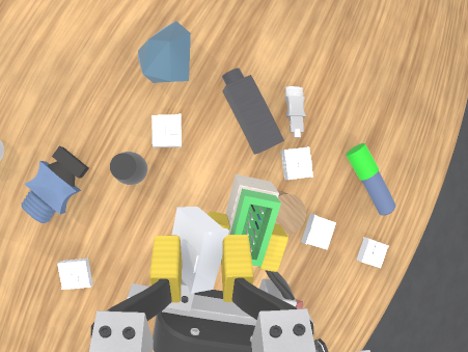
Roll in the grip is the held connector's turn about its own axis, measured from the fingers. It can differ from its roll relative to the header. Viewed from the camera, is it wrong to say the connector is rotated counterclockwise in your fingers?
Yes
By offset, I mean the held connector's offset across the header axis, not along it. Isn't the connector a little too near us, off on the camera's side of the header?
Yes
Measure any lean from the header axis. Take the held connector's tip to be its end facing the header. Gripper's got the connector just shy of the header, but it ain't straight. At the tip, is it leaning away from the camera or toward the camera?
Toward
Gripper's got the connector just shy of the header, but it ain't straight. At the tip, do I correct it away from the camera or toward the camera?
Away
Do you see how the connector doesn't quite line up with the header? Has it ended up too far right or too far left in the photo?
It's ended up too far left.
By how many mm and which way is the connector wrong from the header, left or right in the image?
34.3 mm left
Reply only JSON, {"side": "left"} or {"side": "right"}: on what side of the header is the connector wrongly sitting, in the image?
{"side": "left"}
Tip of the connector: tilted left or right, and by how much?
Left by 28°
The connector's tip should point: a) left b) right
b
